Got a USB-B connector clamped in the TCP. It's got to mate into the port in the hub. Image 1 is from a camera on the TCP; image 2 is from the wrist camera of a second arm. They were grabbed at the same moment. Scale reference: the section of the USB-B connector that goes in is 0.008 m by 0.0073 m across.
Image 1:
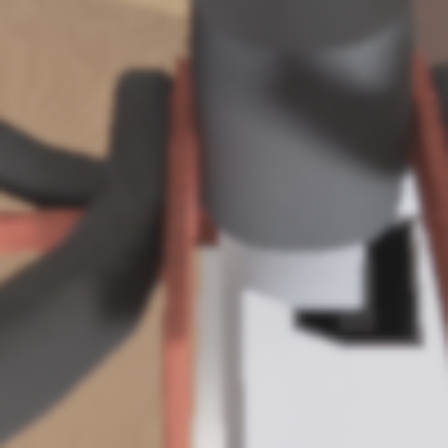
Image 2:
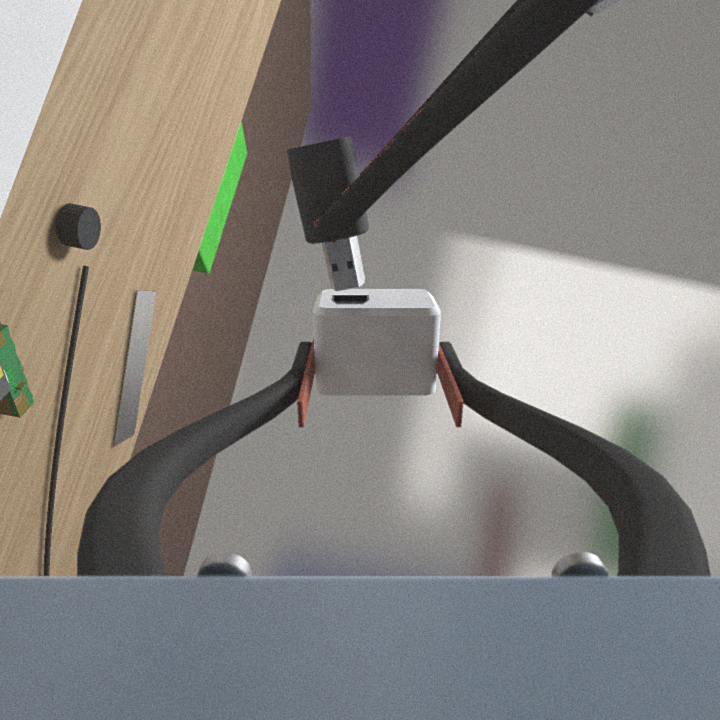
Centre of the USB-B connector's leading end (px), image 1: [302, 254]
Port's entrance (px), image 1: [355, 281]
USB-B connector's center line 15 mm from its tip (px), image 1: [301, 123]
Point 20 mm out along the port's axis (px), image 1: [371, 166]
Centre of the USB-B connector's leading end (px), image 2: [348, 285]
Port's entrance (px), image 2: [350, 299]
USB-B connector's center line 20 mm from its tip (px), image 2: [330, 200]
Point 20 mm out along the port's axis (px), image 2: [349, 216]
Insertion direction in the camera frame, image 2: [0.00, 0.92, 0.38]
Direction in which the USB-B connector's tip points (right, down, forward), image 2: [0.19, 0.90, 0.39]
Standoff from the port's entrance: 4.3 mm
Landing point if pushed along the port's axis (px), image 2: [348, 303]
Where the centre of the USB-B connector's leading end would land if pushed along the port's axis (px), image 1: [300, 276]
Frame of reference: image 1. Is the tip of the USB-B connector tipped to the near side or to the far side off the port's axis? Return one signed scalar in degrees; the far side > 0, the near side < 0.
-11
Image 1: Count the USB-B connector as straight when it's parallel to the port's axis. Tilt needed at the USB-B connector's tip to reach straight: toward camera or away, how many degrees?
Away, 11°
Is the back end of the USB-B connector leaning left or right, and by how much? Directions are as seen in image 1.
Left, 2°
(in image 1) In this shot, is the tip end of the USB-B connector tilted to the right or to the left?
It's tilted to the right.
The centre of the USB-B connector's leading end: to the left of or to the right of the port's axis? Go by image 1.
Left
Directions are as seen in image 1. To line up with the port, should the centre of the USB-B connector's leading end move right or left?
Right
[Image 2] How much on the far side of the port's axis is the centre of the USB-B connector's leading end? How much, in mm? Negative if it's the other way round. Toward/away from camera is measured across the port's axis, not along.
-3.6
